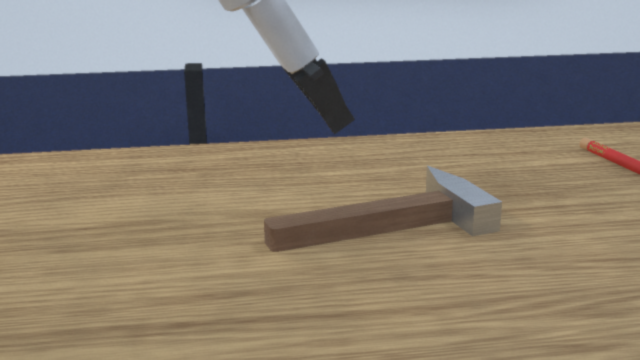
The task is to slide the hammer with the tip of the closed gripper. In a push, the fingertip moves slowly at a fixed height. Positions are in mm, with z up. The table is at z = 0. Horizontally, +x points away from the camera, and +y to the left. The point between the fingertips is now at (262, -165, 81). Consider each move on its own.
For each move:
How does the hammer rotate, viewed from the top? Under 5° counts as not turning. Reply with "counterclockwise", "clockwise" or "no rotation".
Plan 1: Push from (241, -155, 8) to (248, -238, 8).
counterclockwise
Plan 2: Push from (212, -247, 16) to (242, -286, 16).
counterclockwise
